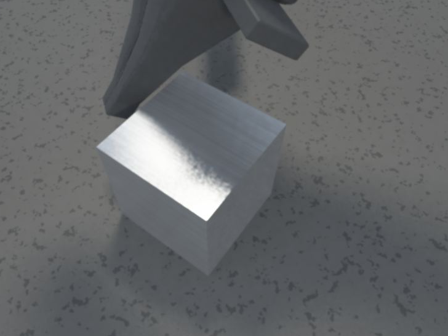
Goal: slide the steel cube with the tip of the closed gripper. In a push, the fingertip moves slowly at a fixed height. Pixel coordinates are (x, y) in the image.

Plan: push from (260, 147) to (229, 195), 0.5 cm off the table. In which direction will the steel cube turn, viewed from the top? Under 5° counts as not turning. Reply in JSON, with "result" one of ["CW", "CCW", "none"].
{"result": "CW"}
